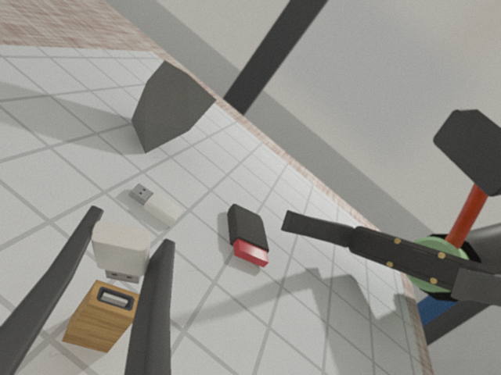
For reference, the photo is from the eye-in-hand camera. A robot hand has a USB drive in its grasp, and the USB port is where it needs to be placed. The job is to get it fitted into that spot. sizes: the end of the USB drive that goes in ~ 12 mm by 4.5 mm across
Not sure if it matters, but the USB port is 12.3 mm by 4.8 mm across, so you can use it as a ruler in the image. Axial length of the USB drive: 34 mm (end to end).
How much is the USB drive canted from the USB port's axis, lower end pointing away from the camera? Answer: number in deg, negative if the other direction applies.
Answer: 27.3

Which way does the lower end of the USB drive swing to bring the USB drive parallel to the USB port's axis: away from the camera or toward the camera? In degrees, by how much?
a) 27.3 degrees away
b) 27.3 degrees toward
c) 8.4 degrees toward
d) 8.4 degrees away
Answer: b

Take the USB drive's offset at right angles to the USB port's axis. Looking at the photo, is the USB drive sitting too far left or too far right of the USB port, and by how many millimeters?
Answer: Too far left, 2.7 mm

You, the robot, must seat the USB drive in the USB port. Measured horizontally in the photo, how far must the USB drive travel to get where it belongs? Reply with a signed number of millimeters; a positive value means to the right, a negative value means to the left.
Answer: +2.7 mm

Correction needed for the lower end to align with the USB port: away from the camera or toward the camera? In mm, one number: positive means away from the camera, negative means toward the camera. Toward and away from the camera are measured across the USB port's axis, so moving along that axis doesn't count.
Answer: -1.3

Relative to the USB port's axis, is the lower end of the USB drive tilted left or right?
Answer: right

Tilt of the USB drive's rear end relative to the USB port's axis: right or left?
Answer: left

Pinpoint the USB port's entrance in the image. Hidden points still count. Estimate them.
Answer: [116, 298]

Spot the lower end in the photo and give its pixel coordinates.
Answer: [124, 275]

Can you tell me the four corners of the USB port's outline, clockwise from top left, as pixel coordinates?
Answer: [102, 288], [132, 298], [129, 308], [99, 298]

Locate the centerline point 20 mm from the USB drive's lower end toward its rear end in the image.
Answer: [122, 254]

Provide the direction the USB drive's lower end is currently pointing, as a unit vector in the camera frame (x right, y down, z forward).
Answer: [-0.25, 0.55, 0.79]

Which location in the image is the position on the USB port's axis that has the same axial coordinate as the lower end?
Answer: [128, 281]

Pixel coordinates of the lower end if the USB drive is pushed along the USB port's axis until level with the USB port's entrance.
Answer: [112, 292]
